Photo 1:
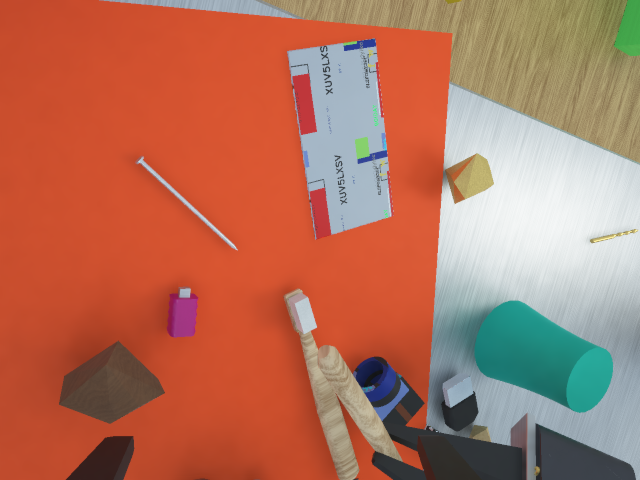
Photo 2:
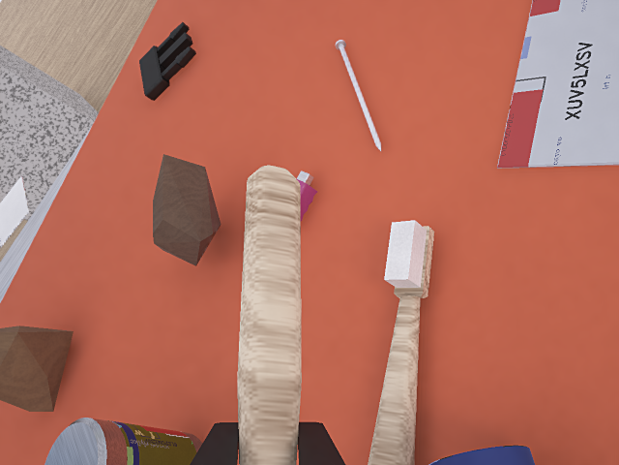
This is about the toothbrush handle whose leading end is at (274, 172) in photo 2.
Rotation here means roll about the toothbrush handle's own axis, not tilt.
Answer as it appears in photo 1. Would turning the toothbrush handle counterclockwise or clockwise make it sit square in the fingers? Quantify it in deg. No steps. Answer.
Clockwise, 19 deg
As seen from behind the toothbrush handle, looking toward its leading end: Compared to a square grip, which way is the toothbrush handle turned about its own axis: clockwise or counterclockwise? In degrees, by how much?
Clockwise, 19 deg
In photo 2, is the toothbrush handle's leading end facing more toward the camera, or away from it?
Away
